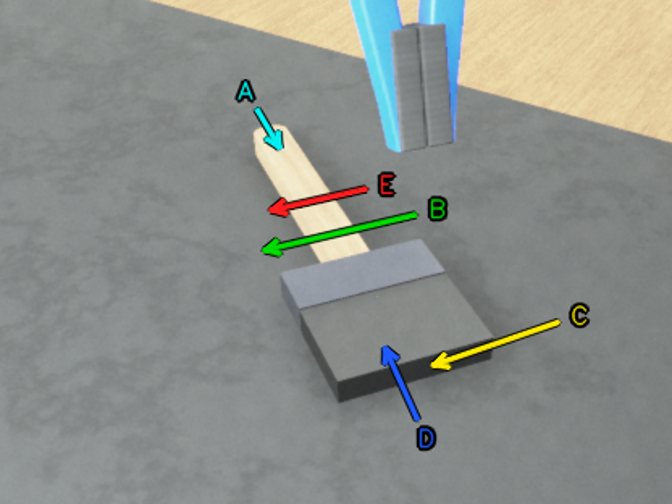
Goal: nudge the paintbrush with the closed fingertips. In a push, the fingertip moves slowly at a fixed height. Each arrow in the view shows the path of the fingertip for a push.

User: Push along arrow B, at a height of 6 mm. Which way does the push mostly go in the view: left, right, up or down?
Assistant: left

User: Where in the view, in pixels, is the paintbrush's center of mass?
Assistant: [352, 268]

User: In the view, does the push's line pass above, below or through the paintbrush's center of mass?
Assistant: Above it

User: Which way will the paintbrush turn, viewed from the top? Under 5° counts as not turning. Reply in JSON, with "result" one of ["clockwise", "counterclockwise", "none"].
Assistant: {"result": "counterclockwise"}
